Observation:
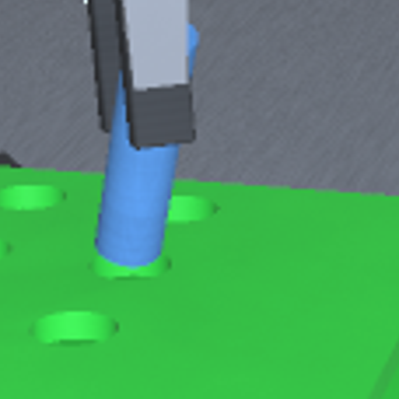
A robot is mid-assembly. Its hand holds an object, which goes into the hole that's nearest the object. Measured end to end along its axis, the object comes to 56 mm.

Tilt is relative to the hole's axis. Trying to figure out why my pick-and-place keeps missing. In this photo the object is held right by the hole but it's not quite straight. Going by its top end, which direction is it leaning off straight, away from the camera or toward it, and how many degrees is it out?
Toward the camera, 18.8°
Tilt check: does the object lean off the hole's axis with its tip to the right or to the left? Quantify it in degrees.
8.1° left
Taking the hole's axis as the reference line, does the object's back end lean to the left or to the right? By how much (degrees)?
8.1° right
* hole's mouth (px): (130,264)
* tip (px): (128,245)
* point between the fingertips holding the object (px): (146,136)
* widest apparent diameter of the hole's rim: 83 px
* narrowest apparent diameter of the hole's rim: 29 px
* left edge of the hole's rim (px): (89,265)
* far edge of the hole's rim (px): (130,250)
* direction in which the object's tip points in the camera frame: [-0.09, 0.72, 0.69]
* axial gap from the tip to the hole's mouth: 5.2 mm
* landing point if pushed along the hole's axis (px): (128,267)
